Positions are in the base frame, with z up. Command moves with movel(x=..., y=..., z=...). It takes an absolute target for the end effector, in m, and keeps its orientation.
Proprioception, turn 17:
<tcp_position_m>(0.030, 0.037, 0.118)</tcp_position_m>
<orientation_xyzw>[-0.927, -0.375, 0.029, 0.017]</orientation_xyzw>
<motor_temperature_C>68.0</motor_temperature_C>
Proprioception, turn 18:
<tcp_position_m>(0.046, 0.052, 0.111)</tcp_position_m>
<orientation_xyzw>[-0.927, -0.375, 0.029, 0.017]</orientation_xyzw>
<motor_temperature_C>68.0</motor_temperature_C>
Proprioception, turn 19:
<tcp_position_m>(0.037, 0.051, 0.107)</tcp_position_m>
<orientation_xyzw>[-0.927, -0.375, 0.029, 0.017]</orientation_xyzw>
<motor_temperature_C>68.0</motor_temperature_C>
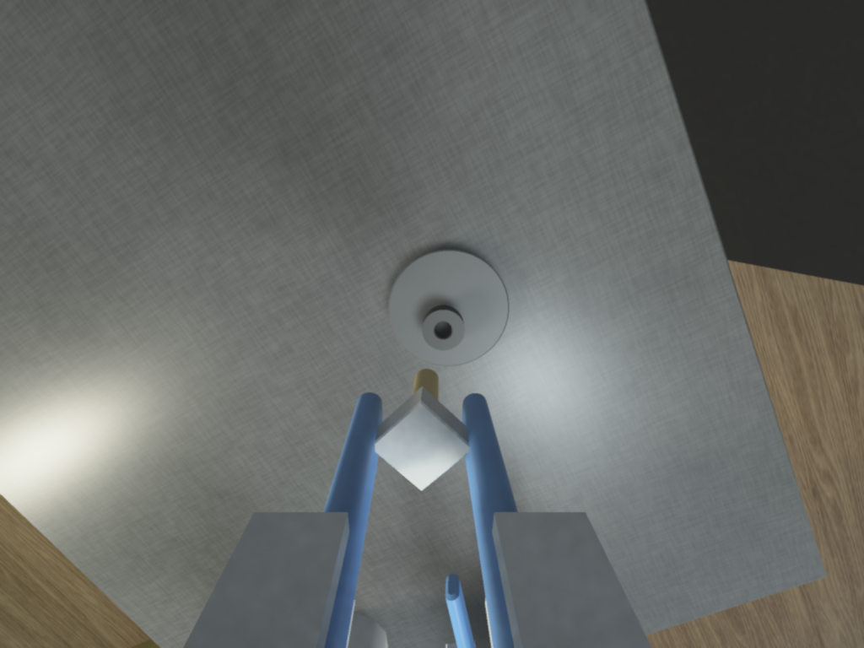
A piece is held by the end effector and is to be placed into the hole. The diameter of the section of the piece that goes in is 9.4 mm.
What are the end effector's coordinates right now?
(0.037, 0.051, 0.107)
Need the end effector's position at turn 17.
(0.030, 0.037, 0.118)
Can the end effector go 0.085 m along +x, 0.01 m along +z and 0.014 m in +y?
movel(x=0.122, y=0.065, z=0.117)
